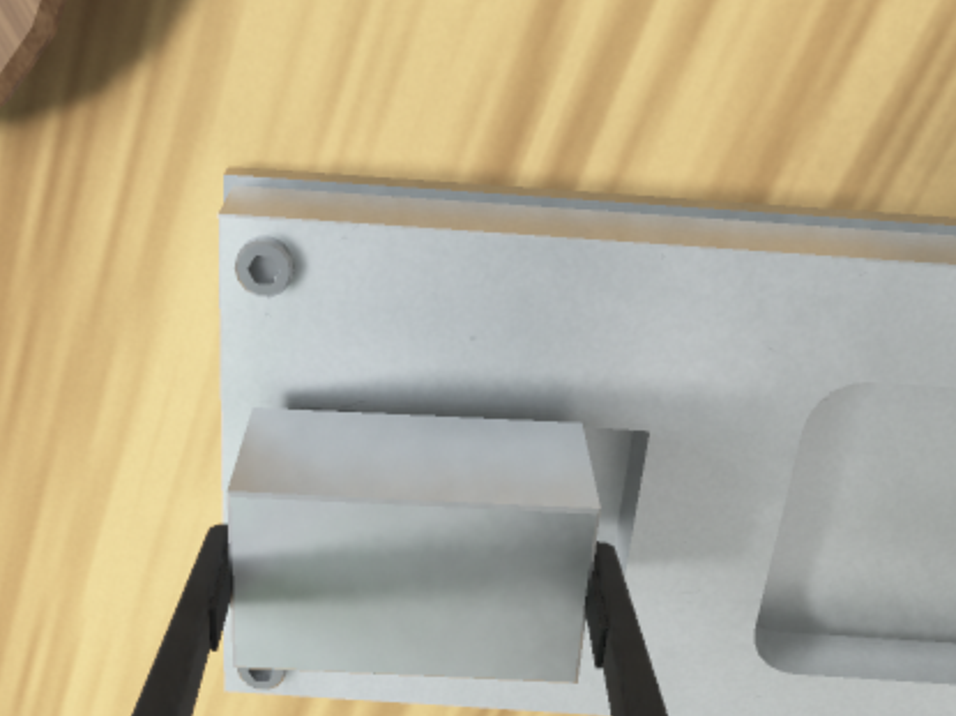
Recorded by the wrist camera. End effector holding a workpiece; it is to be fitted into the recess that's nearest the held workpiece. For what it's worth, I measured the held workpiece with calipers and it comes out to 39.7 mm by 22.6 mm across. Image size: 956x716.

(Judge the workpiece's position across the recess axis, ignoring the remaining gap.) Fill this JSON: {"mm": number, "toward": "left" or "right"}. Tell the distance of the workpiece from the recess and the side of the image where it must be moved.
{"mm": 6.8, "toward": "right"}
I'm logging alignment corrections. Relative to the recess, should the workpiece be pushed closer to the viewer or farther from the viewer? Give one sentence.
It should be pushed farther from the viewer.
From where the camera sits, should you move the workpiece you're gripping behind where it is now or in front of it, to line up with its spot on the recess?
Behind
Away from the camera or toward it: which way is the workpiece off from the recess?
toward
